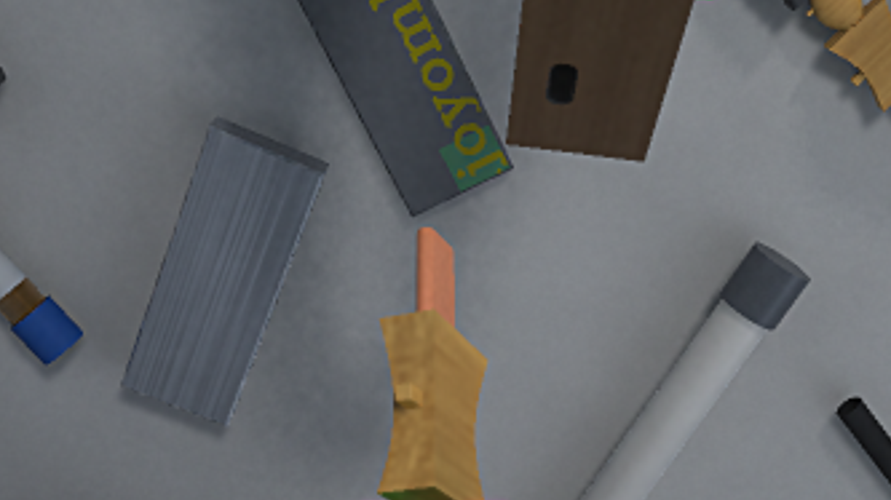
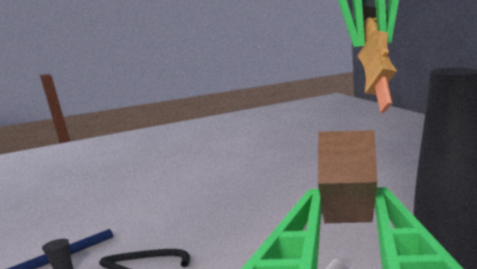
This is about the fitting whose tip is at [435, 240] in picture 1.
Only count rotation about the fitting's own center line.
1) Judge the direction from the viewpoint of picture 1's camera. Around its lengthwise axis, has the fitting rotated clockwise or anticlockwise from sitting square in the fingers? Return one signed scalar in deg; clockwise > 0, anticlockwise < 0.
-23.2
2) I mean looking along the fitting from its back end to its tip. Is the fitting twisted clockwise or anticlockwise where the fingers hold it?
anticlockwise
